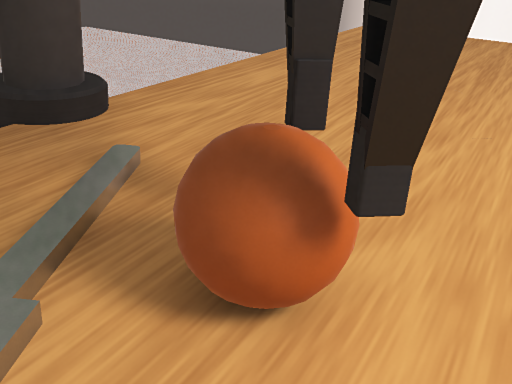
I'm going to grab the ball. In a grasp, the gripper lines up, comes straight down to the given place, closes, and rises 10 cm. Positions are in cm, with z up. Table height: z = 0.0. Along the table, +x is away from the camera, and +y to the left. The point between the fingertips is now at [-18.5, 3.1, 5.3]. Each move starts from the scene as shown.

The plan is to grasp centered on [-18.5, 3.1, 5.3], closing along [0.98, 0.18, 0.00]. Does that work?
No

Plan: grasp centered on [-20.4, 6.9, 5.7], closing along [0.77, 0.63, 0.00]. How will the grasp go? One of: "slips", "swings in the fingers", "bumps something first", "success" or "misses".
slips
